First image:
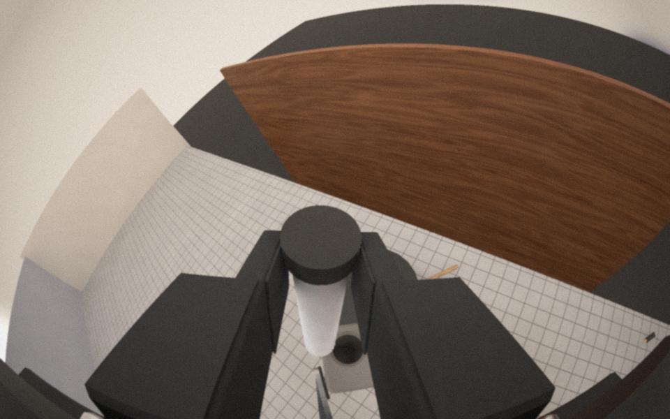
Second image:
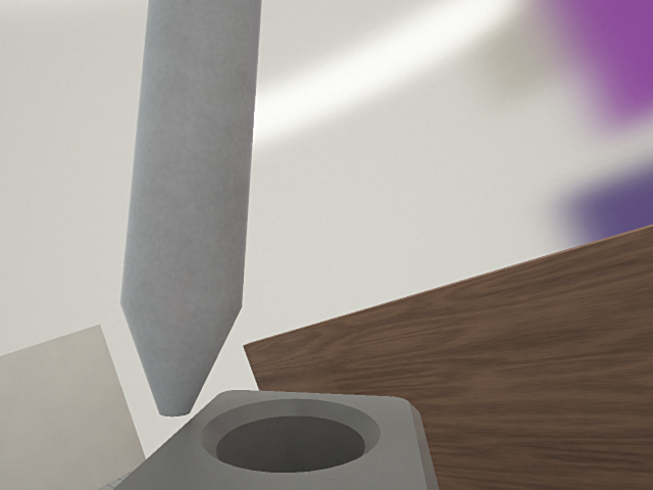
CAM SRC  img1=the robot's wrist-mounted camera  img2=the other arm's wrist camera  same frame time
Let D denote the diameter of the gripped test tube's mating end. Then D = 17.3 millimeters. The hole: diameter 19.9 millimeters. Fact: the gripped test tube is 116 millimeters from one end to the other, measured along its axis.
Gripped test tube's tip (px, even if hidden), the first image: (319,348)
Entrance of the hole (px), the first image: (348,348)
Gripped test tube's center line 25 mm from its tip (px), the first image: (319,337)
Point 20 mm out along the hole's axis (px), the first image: (351,344)
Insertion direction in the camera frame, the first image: [-0.04, 0.61, 0.79]
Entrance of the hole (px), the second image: (291,428)
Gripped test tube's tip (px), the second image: (174,412)
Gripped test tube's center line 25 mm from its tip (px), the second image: (188,242)
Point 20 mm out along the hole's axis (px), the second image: (293,280)
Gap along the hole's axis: 0.4 mm
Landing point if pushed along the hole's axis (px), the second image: (174,415)
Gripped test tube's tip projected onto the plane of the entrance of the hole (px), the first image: (319,348)
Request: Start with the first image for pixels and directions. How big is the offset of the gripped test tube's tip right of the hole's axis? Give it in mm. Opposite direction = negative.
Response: -17.9
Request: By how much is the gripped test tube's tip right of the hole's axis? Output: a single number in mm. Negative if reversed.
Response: -17.9
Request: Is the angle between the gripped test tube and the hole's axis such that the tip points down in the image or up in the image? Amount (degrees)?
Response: 6.2° down
